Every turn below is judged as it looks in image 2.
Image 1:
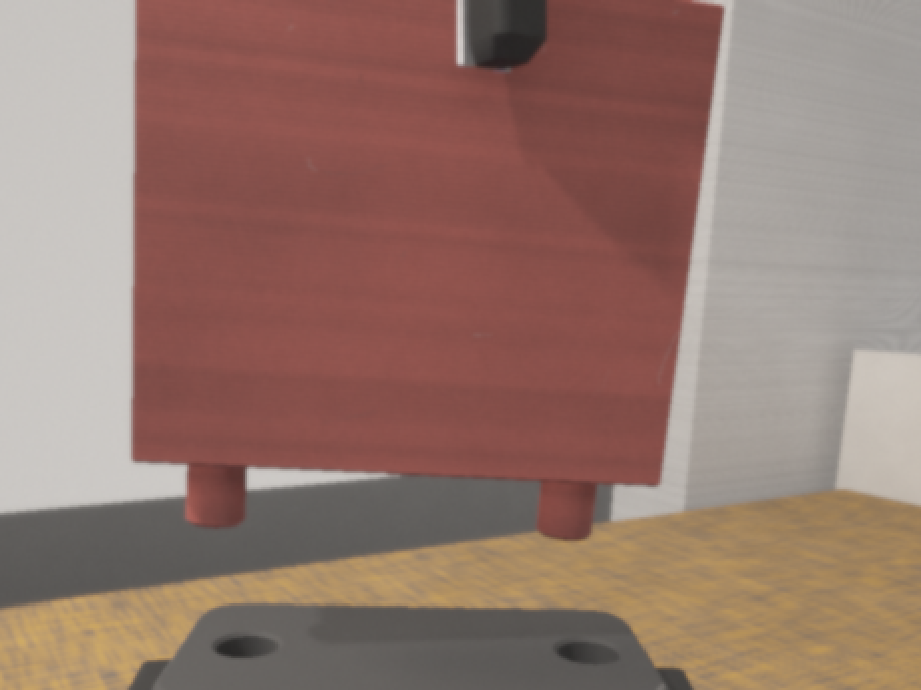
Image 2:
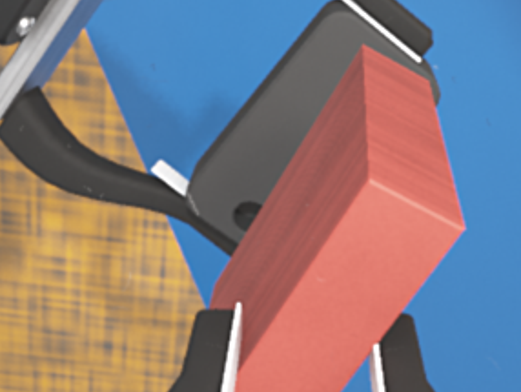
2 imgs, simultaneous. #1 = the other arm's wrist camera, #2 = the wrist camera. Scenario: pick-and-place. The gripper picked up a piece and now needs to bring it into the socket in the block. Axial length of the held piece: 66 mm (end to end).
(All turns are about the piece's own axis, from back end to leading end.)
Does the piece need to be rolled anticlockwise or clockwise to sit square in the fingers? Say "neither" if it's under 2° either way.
Anticlockwise
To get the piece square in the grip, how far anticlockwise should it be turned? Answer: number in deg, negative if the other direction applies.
28
